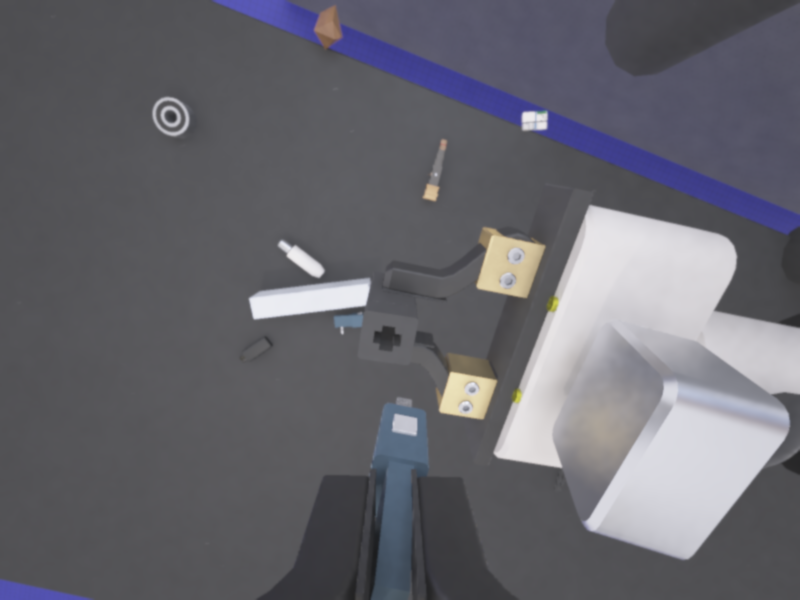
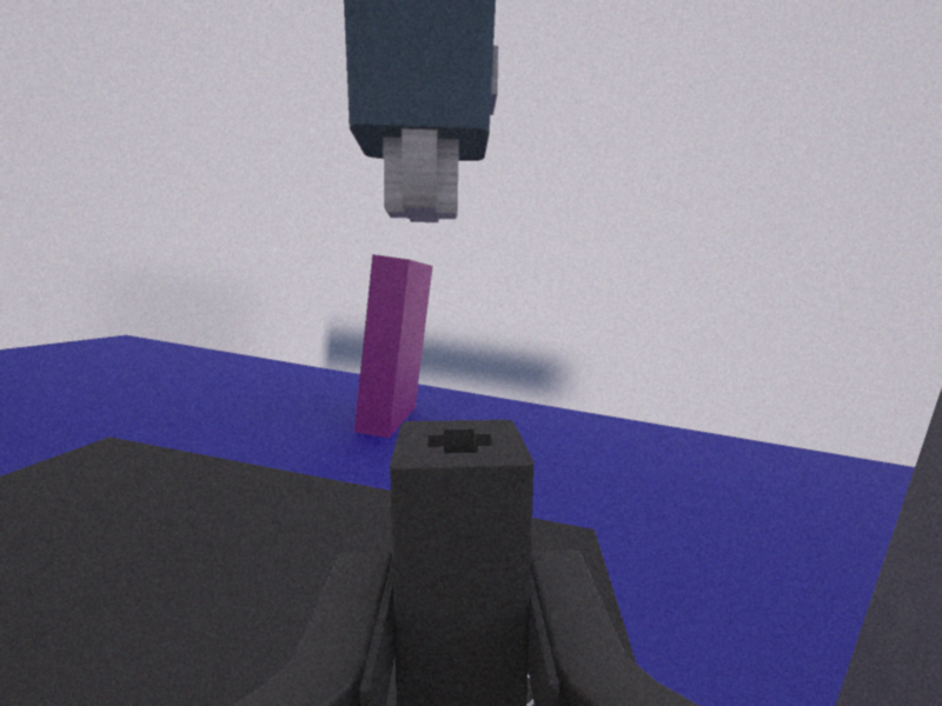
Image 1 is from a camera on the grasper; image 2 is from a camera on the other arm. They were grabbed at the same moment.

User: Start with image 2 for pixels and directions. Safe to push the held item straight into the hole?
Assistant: No. Swing the held item's rear end 4 degrees toward the viewer, pivoting on its tip. Move the held item 4.0 mm to the right and 4.7 mm away from the viewer. Then push it straight in.
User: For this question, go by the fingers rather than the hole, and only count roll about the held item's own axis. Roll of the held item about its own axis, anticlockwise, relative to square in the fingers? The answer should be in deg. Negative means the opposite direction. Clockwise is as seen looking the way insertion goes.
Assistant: -10
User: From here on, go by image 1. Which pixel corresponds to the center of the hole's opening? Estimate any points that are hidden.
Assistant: (387, 338)
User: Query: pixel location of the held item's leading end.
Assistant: (401, 410)
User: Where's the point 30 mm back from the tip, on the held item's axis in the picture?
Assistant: (390, 539)
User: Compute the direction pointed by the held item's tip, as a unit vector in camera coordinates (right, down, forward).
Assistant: [0.06, -0.34, 0.94]
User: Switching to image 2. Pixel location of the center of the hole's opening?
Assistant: (460, 440)
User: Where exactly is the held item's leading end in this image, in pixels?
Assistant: (422, 215)
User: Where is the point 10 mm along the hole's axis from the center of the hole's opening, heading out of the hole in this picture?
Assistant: (460, 360)
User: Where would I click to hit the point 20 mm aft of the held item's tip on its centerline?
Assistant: (423, 4)
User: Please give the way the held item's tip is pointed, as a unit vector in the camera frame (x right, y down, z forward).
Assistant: [-0.01, 1.00, 0.10]
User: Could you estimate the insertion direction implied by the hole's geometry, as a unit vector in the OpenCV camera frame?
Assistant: [0.00, 0.99, 0.16]
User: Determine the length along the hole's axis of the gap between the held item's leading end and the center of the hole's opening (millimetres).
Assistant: 25.8 mm
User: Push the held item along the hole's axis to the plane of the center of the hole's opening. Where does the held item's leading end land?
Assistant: (425, 456)
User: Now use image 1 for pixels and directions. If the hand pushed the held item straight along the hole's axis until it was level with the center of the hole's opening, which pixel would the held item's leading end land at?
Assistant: (401, 353)
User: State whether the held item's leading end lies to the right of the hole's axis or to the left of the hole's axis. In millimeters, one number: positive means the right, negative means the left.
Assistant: 4.1
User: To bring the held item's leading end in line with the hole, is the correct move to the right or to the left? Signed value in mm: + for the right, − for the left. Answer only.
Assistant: -4.1
